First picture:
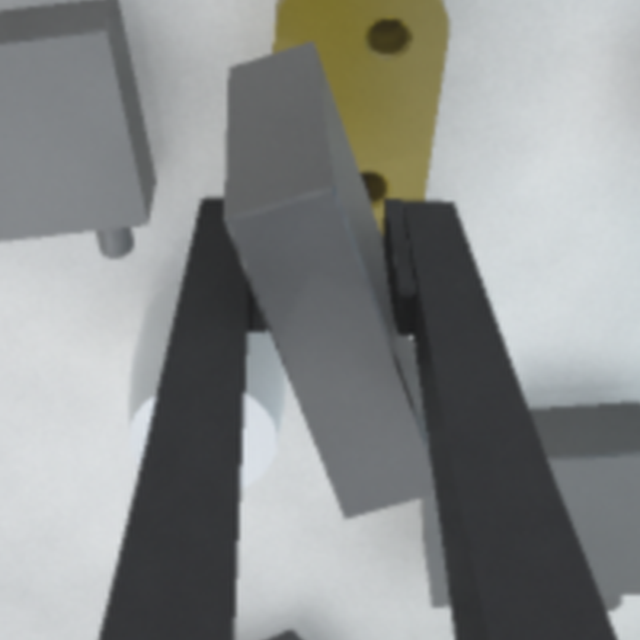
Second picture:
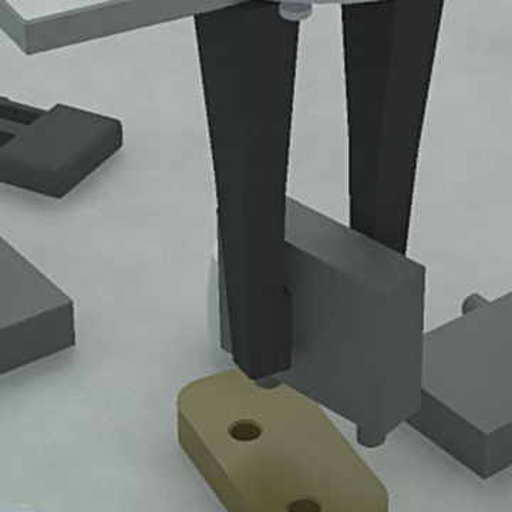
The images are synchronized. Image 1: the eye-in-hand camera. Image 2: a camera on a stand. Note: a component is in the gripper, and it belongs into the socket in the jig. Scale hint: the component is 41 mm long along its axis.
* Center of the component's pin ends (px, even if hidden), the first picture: (314, 152)
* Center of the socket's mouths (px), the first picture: (377, 116)
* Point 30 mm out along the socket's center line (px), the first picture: (398, 250)
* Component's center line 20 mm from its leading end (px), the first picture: (325, 239)
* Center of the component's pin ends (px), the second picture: (318, 410)
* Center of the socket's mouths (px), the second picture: (274, 467)
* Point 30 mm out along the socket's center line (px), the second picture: (273, 337)
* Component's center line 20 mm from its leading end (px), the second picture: (319, 327)
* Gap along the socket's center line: 9.9 mm
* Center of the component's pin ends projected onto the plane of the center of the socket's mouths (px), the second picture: (318, 452)
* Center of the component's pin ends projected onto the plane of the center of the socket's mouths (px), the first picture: (313, 114)
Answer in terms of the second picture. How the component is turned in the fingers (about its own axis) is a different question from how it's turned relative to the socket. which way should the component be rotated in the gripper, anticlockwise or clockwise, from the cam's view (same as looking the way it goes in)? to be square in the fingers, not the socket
clockwise
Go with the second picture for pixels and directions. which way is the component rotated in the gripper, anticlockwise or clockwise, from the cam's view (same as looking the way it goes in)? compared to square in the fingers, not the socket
anticlockwise
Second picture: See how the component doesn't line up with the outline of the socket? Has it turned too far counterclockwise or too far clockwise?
counterclockwise
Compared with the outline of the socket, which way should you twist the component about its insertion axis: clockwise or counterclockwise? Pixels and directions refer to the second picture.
Twist it clockwise.
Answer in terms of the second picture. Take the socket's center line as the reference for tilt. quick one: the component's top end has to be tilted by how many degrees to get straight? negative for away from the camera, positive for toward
-4°
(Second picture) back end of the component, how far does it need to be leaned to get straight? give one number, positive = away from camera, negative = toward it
+4°
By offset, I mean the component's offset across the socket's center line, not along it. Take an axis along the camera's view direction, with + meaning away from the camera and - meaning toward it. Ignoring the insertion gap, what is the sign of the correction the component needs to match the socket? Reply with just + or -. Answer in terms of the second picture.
-
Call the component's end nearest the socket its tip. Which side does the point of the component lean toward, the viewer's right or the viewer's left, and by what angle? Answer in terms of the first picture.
The viewer's left, 2°
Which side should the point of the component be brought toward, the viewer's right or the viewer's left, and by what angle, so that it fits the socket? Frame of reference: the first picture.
The viewer's right, 2°
